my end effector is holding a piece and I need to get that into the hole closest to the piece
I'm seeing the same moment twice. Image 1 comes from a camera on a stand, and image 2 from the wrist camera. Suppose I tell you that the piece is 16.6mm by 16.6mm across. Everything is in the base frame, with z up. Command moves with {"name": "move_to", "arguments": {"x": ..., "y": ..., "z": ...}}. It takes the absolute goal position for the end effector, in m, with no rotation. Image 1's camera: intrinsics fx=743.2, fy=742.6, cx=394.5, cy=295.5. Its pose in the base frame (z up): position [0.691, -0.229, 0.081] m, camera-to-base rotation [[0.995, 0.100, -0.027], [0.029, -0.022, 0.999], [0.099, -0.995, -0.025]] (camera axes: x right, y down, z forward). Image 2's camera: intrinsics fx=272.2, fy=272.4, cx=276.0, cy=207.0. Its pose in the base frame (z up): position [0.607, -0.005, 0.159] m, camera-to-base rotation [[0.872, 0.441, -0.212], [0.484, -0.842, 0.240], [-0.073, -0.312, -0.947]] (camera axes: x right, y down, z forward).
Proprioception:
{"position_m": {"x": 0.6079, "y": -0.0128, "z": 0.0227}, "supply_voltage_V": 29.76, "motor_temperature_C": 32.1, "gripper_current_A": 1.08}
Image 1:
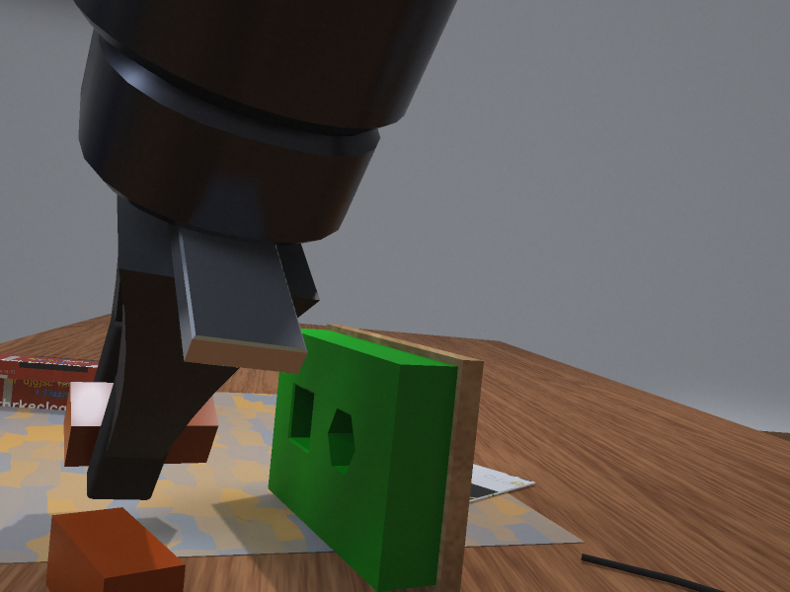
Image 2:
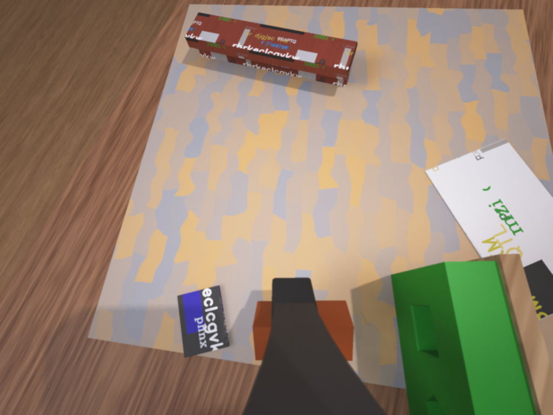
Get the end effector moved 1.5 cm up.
{"name": "move_to", "arguments": {"x": 0.6079, "y": -0.0128, "z": 0.0377}}

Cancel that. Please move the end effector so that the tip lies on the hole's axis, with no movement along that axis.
{"name": "move_to", "arguments": {"x": 0.6079, "y": -0.0128, "z": 0.0247}}

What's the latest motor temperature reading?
32.1 C
